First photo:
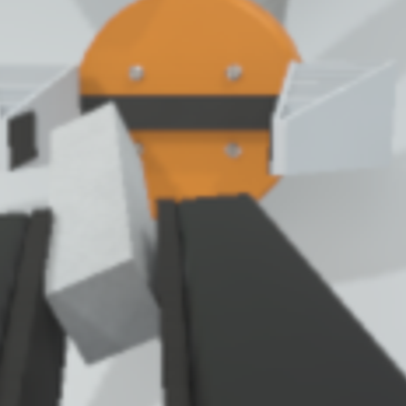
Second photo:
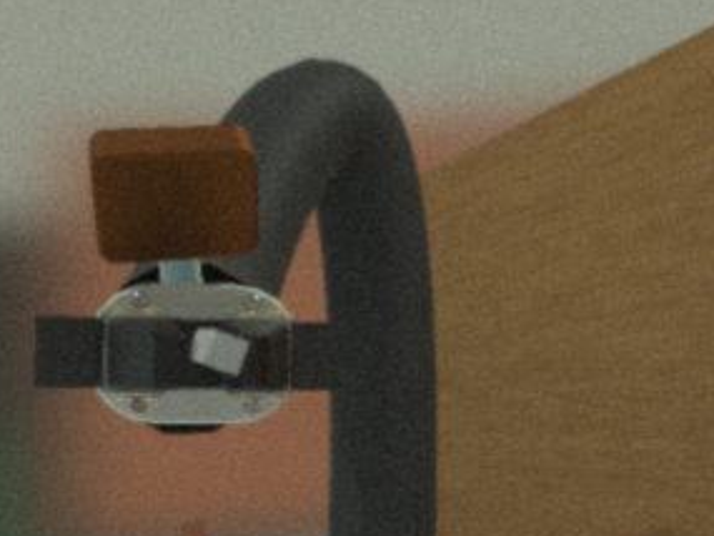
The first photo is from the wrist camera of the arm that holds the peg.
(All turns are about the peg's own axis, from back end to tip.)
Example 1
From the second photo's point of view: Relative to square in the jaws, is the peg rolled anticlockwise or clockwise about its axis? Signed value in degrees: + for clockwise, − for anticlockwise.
19.4
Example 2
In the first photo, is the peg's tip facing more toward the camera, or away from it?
away
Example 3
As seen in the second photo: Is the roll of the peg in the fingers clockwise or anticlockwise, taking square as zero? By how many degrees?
clockwise, 19.4 degrees
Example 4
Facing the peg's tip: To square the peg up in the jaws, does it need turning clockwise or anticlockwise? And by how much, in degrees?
anticlockwise, 19.4 degrees
